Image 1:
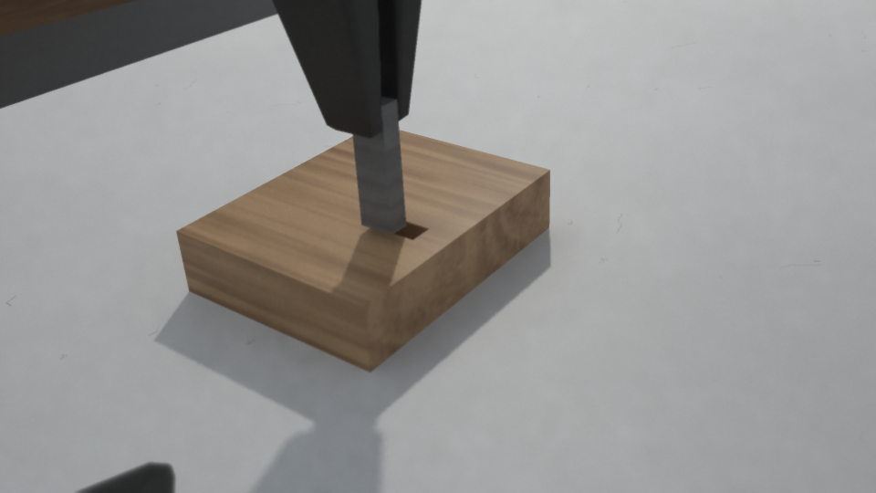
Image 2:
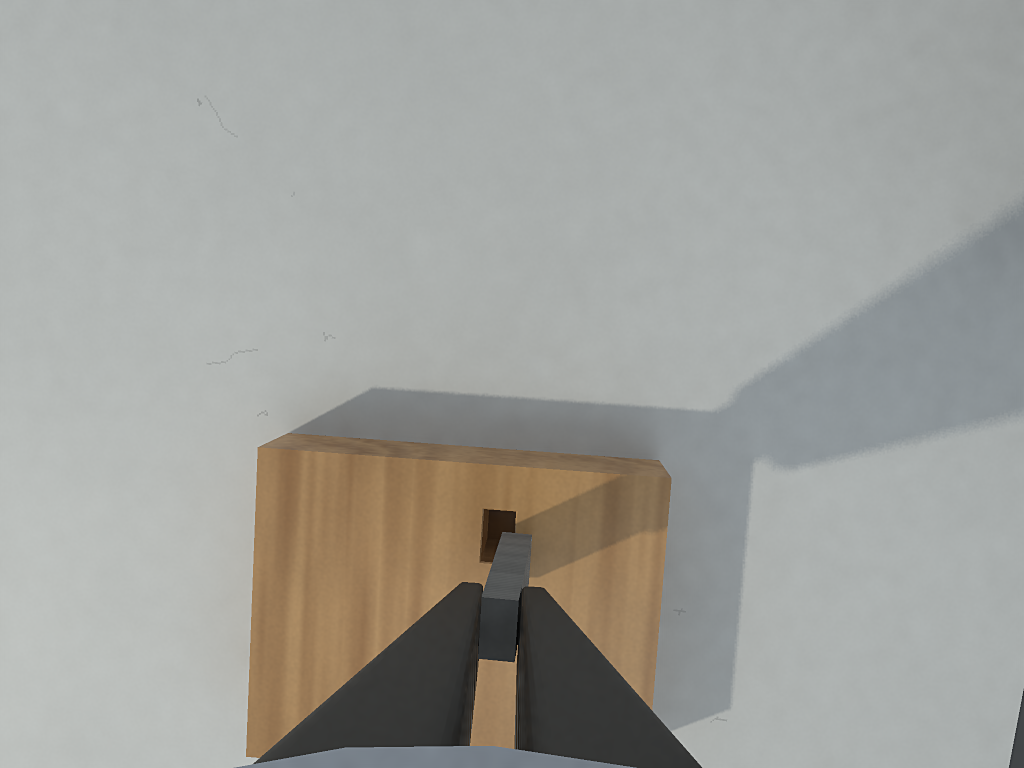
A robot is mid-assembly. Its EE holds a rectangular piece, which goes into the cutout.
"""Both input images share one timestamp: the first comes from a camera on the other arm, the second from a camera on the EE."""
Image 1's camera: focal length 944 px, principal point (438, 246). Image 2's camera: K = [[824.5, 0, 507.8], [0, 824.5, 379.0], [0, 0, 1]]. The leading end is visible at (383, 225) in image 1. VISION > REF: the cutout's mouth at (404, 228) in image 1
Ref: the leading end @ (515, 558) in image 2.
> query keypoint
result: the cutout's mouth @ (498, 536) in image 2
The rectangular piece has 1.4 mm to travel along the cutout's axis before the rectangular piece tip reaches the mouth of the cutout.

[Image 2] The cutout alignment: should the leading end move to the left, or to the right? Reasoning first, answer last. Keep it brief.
Leading end at (515, 558), cutout at (498, 536)
Gap along the axis ≈ 1.4 mm
Pushed straight in, it lands at (516, 555)
Its miss has a component of 21.0 px to the right
Scale that way ≈ 5.89 px/mm
Offset = 21.0 / 5.89 = 3.6 mm
Answer: Left

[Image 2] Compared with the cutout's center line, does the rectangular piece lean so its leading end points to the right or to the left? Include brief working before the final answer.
Leading end at (515, 558)
20 mm back along its center line: (504, 604)
If it were straight, that would be at (509, 600)
The difference has a component of 4.3 px to the left
At about 6.95 px/mm, that's 4.3 / 6.95 = 0.6 mm
Its back end leans asin(0.6 / 20) = 2° that way, so its leading end points to the right
Answer: Right

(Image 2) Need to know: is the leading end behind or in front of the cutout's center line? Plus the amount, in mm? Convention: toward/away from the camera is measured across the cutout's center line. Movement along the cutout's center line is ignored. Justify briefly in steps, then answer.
Image 2: leading end at (515, 558), cutout at (498, 536)
Image 1: leading end at (383, 225), cutout at (404, 228)
Let g be the gap along the axis, d the offset away from image 2's camera, and s the offset to the right in image 2
s ≈ 3.6 mm
In image 2 it looks 2.7 mm out along the axis: 0.28 g + 0.96 d - 0.04 s = 2.7
In image 1 it looks 1.0 mm out along the axis: 0.87 g + 0.36 d - 0.33 s = 1.0
Solving: g = 1.5 mm, d = 2.5 mm
Answer: Behind, 2.5 mm

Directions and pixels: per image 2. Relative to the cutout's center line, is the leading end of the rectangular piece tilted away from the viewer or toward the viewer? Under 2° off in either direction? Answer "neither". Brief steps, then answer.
If it were straight, the rectangular piece would be seen about 17° from end-on
It's seen about 20° from end-on
Its back end leans 20 - 17 = 3° away from the viewer, so its leading end points toward the viewer
Answer: Toward
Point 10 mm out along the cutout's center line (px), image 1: (401, 188)
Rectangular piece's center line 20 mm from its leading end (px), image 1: (376, 140)
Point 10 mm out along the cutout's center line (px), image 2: (494, 554)
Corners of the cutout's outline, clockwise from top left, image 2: (483, 509), (516, 511), (512, 564), (480, 561)
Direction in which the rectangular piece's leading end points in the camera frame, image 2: [0.09, -0.12, 0.99]
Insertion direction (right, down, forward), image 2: [0.05, -0.09, 0.99]
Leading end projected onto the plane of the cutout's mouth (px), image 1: (384, 231)
